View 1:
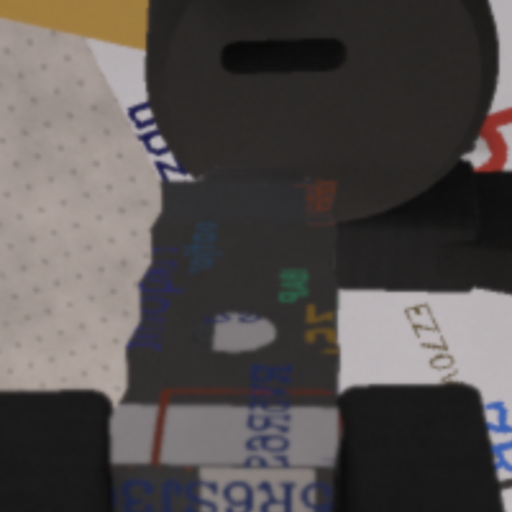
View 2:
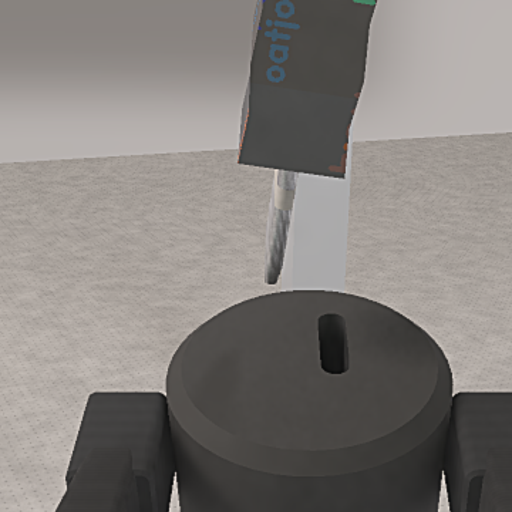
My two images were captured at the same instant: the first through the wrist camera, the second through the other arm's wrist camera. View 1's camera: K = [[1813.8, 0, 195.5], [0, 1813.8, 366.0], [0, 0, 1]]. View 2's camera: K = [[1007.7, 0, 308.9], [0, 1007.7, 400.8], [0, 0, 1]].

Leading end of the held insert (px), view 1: (254, 173)
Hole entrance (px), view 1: (283, 56)
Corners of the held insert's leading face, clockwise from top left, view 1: (213, 165), (295, 166), (295, 180), (213, 180)
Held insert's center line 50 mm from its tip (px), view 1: (233, 411)
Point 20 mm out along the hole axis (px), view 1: (291, 154)
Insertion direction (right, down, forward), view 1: [0.00, -0.60, 0.80]
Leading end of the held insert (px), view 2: (270, 267)
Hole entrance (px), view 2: (333, 342)
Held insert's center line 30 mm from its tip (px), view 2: (308, 33)
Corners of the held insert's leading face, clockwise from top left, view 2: (264, 250), (276, 252), (276, 285), (264, 283)
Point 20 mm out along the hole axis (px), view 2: (336, 209)
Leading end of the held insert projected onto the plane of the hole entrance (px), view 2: (272, 328)
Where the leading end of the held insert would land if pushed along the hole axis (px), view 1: (252, 125)
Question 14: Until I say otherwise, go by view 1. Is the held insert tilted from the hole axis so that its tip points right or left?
Right
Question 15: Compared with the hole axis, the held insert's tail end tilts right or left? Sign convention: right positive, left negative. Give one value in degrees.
-3
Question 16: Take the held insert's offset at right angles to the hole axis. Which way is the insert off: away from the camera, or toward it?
away
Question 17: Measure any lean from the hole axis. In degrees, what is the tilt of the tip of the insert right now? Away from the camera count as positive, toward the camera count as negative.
+9°
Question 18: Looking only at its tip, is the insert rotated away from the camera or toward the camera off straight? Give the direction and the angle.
Away from the camera, 9°
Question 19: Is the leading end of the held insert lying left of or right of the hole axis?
Left
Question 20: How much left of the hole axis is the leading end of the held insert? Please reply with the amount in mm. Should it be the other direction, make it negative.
3.7
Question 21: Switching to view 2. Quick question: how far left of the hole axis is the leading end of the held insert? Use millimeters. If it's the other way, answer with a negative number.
8.2
